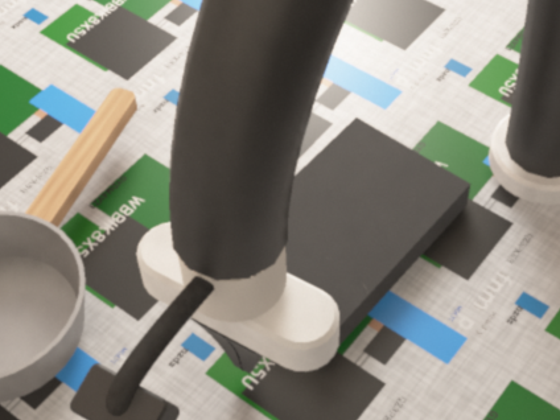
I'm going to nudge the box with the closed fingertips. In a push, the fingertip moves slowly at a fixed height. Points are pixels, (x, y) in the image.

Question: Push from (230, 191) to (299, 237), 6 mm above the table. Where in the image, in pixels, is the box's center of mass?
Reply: (342, 230)

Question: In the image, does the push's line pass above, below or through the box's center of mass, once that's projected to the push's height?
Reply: Below it

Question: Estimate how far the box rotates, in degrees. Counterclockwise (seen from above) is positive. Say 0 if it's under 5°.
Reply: 13
